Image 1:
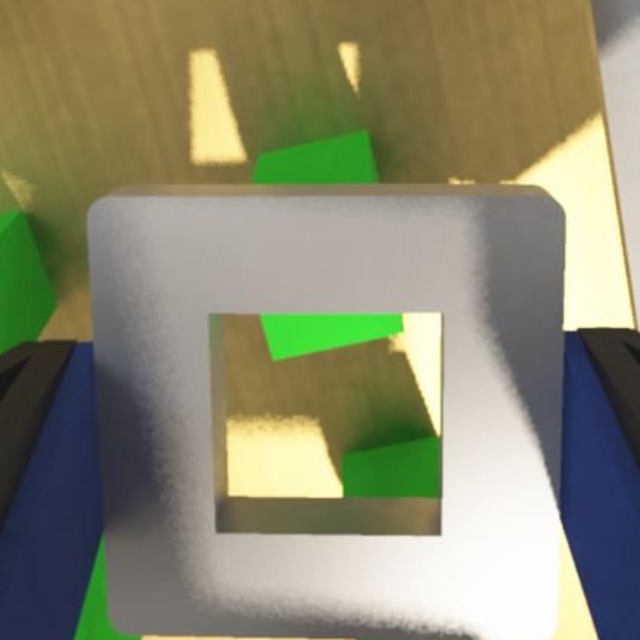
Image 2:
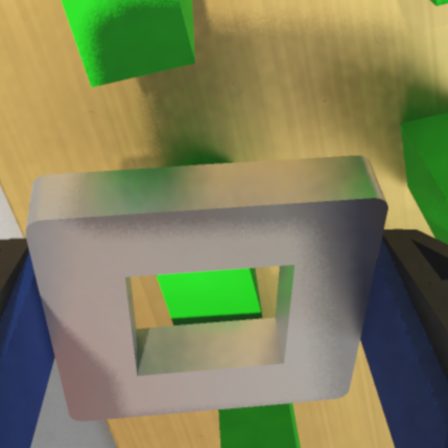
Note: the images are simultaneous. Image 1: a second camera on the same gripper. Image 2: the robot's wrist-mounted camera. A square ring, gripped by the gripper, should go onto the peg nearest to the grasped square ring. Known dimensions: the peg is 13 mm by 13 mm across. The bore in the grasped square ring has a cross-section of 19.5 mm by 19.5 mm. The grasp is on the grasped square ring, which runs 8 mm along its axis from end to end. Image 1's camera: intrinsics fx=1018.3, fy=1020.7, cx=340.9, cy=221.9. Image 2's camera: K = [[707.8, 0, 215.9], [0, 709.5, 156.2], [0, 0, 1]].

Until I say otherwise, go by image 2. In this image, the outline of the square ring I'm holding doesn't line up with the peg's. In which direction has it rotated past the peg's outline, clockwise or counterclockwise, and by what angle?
Clockwise, 12°.
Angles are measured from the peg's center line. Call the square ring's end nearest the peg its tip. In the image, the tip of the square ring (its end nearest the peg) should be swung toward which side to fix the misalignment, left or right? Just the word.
right
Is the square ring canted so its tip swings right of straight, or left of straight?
Left
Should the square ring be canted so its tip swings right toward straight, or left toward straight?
Right
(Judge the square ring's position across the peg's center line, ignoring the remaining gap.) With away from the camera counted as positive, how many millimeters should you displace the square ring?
8.4 mm
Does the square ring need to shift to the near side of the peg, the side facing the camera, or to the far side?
far
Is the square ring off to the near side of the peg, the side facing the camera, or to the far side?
near
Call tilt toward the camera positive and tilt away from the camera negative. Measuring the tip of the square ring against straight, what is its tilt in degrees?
+11°
